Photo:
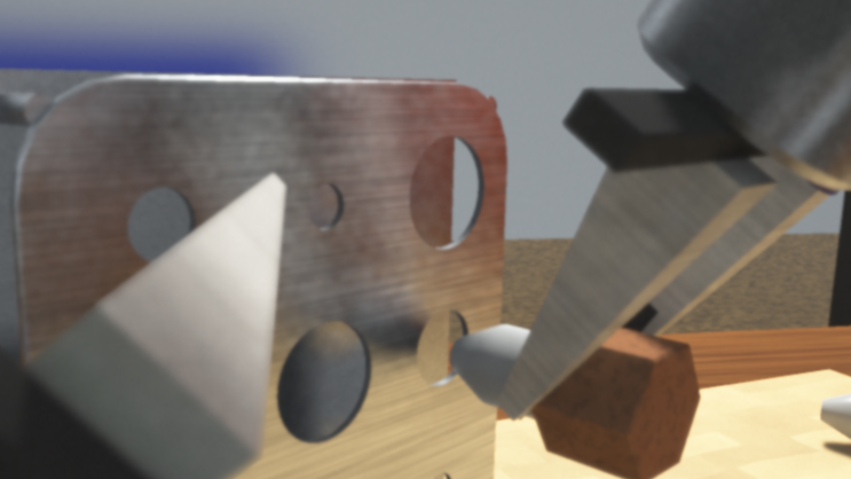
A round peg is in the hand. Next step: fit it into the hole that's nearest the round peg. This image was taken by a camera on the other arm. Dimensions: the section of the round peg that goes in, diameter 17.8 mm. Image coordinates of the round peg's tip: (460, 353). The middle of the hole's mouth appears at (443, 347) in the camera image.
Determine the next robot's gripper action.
Shift the round peg 0.9 mm away from the camera. Then push it straight in.
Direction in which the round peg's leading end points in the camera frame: [-0.70, -0.15, 0.70]
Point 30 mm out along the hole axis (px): (551, 379)
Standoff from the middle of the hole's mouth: 6.0 mm
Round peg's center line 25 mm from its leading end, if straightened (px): (553, 380)
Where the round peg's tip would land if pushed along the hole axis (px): (441, 347)
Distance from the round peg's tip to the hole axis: 0.9 mm
